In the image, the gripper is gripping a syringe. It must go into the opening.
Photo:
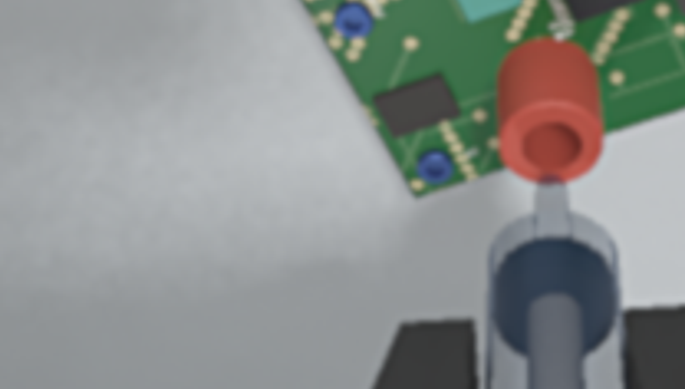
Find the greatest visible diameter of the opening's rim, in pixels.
61

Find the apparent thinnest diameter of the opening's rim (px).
49

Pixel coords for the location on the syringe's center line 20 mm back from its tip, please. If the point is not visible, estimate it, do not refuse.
(553, 281)

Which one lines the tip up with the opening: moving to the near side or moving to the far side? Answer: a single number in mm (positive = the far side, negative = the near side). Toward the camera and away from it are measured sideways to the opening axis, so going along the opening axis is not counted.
-5

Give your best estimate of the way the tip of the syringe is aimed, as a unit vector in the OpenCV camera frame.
[-0.03, -0.61, 0.79]

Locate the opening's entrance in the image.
(551, 146)

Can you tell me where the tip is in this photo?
(551, 187)

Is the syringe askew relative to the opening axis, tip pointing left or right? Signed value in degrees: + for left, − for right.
-1.4

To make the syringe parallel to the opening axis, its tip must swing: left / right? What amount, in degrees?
1.4 degrees left

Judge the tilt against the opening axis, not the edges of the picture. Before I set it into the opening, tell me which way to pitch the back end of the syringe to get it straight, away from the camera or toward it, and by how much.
Away from the camera by 5.0°

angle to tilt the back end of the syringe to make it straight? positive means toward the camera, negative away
-5.0°
